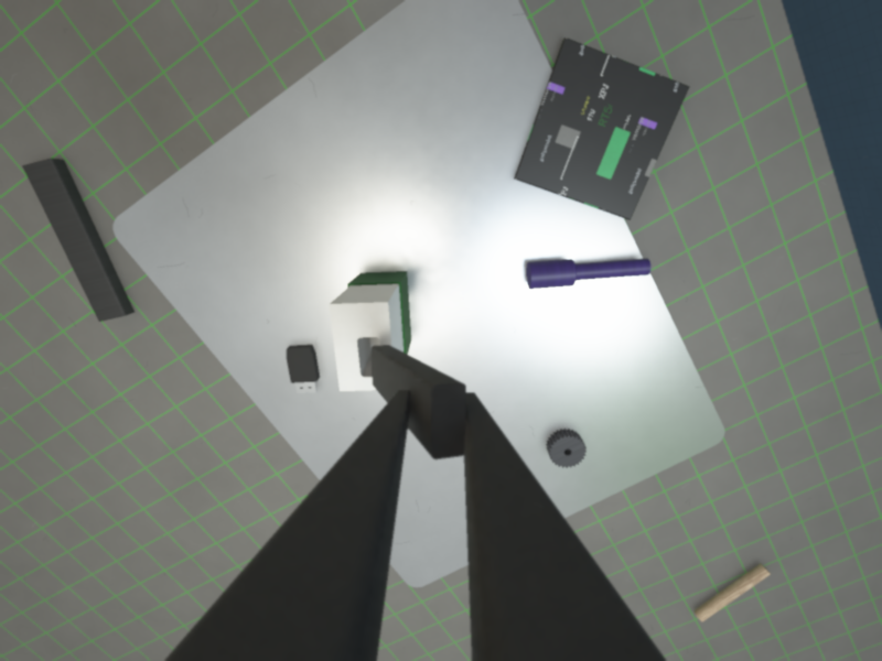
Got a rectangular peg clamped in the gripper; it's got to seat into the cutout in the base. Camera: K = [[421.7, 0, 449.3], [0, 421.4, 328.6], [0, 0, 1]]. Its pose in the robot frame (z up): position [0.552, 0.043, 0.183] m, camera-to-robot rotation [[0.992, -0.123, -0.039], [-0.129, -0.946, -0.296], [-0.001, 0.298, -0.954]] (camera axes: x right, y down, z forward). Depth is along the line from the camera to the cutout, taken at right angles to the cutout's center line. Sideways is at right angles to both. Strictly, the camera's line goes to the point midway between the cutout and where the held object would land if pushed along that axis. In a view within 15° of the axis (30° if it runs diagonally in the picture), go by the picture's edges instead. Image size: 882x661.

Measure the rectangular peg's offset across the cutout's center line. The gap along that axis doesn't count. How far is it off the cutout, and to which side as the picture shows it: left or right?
6.9 mm to the right
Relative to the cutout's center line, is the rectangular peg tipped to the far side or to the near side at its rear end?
near side
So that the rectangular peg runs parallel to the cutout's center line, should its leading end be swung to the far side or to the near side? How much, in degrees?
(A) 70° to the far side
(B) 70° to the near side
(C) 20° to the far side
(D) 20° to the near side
D
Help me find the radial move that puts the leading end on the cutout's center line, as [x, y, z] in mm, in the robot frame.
[-6.8, 2.2, 0.0]
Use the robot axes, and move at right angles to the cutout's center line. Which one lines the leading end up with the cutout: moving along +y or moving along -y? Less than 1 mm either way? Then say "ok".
+y
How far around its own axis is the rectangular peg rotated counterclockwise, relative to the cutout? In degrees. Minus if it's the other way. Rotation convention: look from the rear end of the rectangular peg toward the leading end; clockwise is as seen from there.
-4
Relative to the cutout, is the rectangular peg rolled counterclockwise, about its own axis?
no
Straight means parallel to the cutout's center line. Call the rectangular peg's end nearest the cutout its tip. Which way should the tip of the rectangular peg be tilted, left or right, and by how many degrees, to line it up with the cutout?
Right, 12 degrees
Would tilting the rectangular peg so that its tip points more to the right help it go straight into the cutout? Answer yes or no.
yes
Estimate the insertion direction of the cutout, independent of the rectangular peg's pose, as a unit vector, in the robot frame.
[0.00, 0.00, -1.00]
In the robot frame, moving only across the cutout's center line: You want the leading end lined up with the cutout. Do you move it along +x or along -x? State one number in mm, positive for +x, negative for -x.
-6.8
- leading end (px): (381, 365)
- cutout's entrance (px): (369, 357)
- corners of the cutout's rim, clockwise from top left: (356, 337), (379, 336), (383, 376), (360, 377)
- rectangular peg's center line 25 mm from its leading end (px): (392, 373)
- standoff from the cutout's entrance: 7.4 mm
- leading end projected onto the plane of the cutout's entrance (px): (384, 359)
